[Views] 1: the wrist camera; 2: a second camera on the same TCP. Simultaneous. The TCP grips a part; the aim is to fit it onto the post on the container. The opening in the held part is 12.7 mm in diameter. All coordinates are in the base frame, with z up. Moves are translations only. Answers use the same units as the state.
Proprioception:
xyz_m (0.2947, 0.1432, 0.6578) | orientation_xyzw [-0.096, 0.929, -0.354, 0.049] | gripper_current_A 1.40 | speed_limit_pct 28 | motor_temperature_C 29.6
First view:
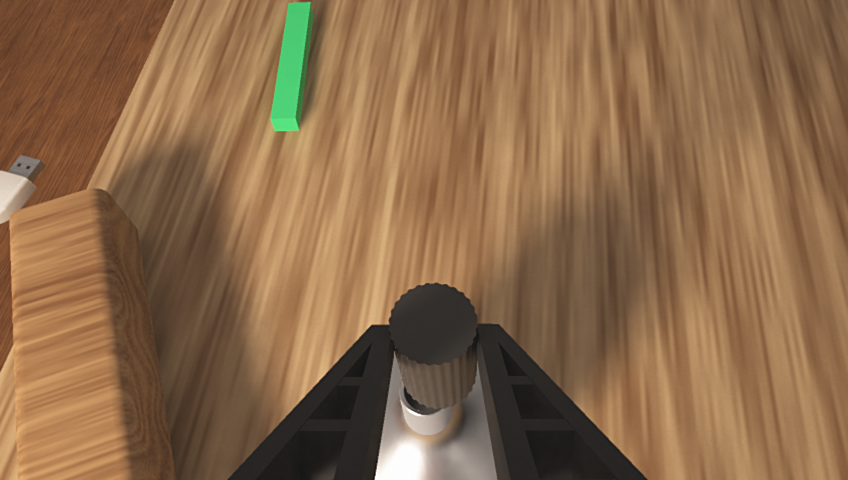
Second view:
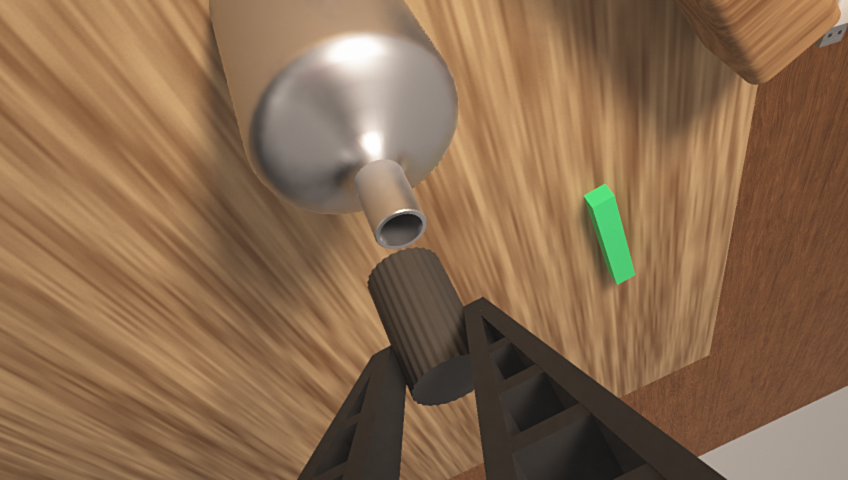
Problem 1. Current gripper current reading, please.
1.40 A
